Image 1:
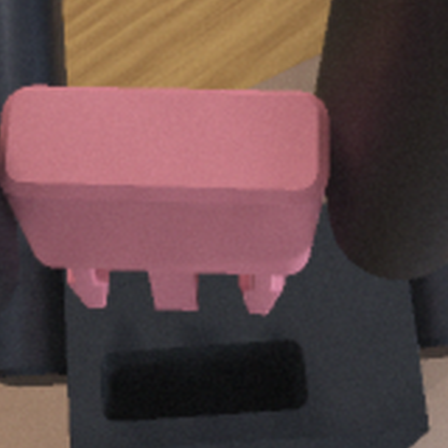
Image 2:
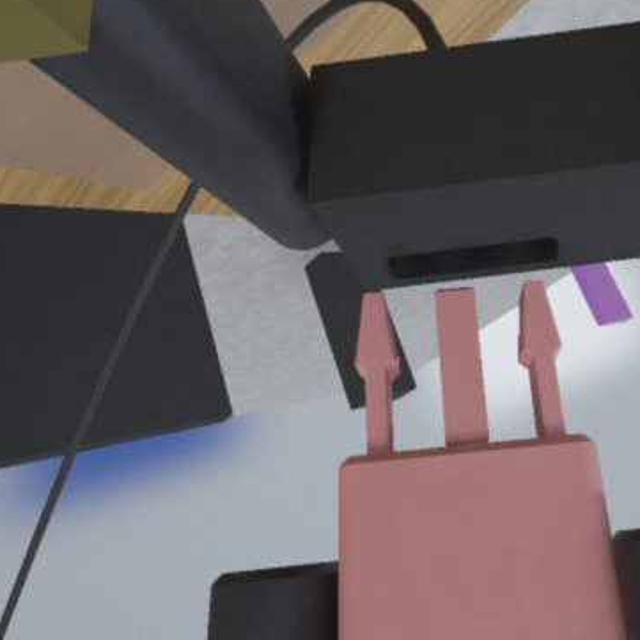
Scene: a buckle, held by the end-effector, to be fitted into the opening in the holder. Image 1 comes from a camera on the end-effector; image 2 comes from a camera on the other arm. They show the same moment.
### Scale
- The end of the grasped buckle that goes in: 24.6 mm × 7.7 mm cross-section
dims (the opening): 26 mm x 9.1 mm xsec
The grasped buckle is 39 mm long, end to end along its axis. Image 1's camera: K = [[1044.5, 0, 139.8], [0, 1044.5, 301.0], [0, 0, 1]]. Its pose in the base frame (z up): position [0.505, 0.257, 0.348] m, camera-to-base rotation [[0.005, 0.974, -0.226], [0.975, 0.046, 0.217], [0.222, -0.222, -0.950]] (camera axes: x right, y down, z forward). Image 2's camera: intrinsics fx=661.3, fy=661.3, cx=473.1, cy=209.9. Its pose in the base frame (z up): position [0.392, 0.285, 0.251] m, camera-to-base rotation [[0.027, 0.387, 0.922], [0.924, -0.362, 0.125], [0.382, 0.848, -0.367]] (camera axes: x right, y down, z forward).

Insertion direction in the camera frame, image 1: [0.07, 0.29, 0.95]
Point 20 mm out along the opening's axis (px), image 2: (485, 396)
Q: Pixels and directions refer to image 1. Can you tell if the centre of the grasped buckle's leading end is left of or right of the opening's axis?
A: Left
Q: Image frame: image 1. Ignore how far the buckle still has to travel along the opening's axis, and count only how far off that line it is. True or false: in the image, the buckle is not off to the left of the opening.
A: False
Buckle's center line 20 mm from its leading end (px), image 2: (468, 463)
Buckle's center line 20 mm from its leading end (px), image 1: (170, 220)
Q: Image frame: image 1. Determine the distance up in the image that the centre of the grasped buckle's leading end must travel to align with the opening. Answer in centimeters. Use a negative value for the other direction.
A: -1.04
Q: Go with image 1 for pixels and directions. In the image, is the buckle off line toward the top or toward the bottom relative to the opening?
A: Toward the top
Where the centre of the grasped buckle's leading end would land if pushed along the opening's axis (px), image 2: (448, 231)
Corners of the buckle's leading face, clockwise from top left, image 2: (363, 293), (543, 279), (536, 300), (370, 313)
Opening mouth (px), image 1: (202, 380)
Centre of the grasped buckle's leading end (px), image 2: (454, 297)
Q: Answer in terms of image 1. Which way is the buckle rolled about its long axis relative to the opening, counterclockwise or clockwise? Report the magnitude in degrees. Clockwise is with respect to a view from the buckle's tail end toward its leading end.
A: 7 degrees clockwise
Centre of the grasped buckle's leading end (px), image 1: (178, 280)
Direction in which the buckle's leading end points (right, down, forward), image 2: [-0.10, -0.89, 0.45]
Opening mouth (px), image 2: (471, 259)
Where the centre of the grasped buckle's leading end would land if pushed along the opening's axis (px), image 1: (180, 302)
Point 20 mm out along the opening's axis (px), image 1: (200, 340)
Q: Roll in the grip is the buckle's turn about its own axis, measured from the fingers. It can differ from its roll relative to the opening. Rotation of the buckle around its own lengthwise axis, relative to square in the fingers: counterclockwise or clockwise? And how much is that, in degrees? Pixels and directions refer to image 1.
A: 10 degrees clockwise
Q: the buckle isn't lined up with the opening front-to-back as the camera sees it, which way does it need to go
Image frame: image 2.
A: back, away from the camera
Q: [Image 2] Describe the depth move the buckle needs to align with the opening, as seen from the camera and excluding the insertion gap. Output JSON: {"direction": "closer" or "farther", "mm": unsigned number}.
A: {"direction": "farther", "mm": 10.4}
